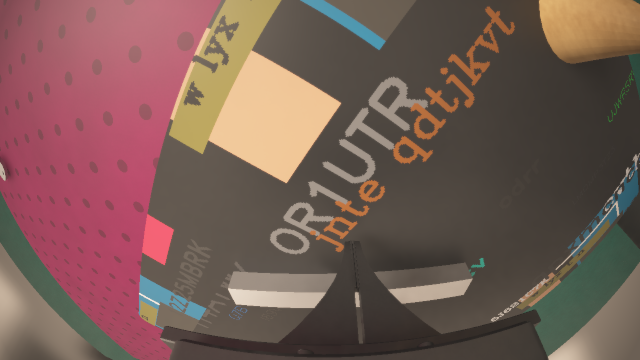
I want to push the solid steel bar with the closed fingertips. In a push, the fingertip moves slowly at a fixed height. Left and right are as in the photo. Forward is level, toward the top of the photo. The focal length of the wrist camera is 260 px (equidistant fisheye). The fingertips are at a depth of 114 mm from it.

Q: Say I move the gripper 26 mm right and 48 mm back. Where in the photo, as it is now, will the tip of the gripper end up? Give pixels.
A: (389, 298)

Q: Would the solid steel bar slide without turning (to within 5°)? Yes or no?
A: No
